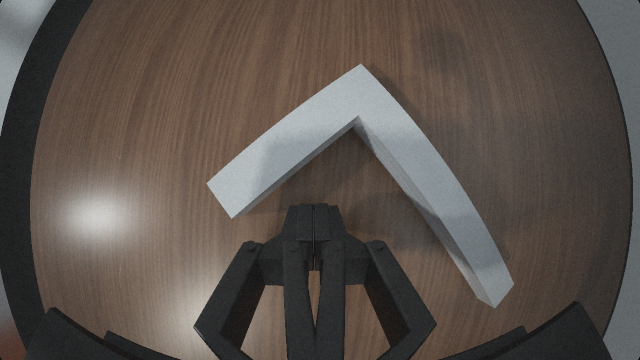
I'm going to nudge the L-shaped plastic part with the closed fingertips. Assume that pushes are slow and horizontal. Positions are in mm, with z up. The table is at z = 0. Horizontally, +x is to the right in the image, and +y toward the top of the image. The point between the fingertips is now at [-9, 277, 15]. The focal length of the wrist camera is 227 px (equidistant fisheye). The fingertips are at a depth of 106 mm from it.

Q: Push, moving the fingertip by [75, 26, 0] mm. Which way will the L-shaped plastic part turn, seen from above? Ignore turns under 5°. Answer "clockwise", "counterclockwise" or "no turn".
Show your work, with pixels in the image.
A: The push goes from [313, 219] to [451, 166].
In the image, it goes mostly right.
The center of mass is at [397, 186].
The push's line passes through the center of mass.
Pushing right, through the center of mass, slides it with almost no turn.
Answer: no turn
